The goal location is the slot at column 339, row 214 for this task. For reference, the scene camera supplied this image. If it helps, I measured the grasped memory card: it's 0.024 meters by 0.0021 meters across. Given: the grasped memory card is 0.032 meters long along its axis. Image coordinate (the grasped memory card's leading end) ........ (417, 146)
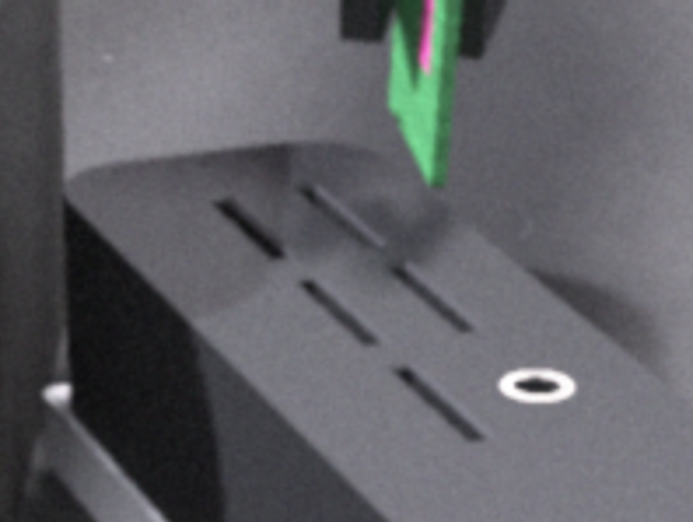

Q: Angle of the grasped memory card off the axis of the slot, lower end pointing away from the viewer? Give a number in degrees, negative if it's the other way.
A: 7
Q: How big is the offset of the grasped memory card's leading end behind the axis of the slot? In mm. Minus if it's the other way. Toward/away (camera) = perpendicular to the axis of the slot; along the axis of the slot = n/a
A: -1.8
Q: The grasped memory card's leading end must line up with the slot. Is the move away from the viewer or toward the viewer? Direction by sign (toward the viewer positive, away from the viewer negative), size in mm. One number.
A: -1.8
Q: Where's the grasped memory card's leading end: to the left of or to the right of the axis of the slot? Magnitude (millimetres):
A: right, 10.3 mm
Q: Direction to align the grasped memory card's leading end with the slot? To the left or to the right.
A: left
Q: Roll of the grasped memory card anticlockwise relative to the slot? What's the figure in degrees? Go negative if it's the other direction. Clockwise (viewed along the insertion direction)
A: -10
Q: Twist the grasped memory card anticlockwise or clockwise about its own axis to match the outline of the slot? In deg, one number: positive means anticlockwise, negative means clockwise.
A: 10
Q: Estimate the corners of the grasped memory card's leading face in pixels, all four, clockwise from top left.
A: (389, 106), (404, 106), (445, 187), (430, 188)
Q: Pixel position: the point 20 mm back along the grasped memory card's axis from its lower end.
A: (427, 3)
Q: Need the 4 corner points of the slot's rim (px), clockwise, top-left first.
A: (297, 186), (313, 184), (382, 243), (365, 246)
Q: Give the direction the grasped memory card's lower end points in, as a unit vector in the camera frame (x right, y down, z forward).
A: [-0.07, 0.78, 0.63]
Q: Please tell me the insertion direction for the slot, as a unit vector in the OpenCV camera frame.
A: [-0.02, 0.85, 0.53]
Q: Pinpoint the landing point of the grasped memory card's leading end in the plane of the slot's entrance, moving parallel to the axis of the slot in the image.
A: (415, 220)
